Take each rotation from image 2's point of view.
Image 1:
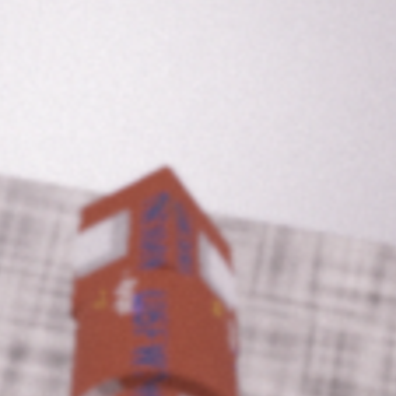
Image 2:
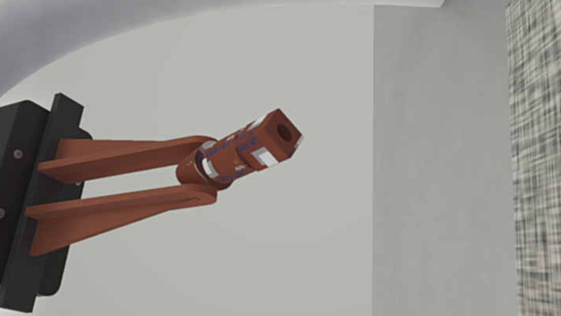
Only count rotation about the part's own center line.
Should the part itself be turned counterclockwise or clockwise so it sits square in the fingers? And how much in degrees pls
30 degrees counterclockwise
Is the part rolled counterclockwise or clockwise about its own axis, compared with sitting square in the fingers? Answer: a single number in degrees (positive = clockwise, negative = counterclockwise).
30
